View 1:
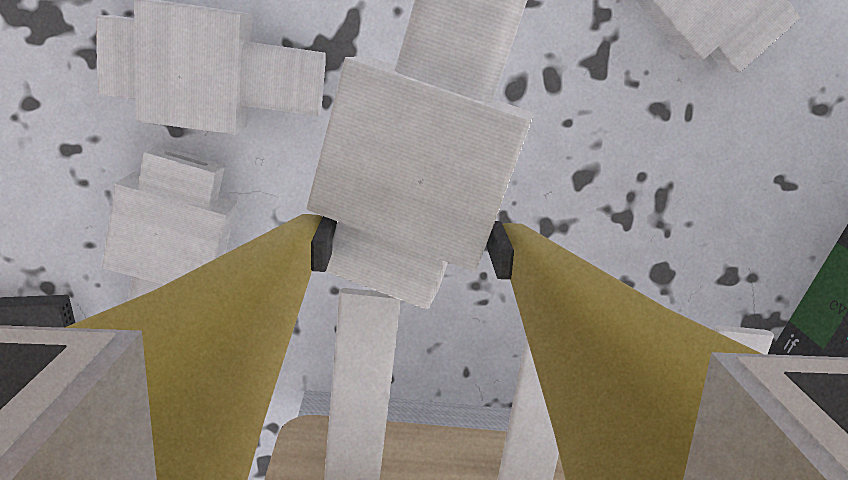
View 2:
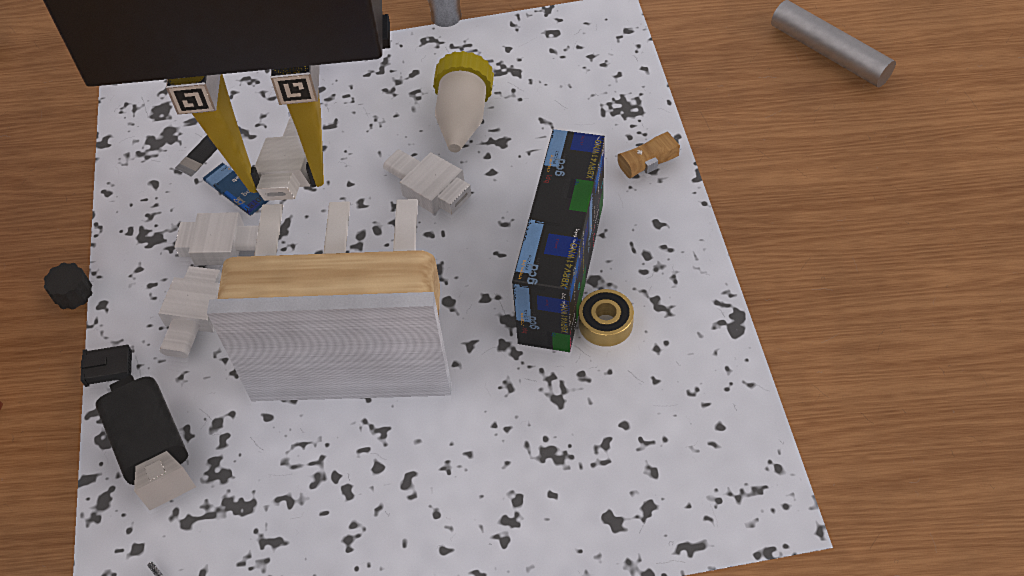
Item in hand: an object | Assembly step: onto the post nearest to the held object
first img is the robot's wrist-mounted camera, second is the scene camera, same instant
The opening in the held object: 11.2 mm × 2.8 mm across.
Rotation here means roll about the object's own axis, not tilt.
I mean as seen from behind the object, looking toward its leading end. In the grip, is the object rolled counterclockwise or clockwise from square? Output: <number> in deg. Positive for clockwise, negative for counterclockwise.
+13.4
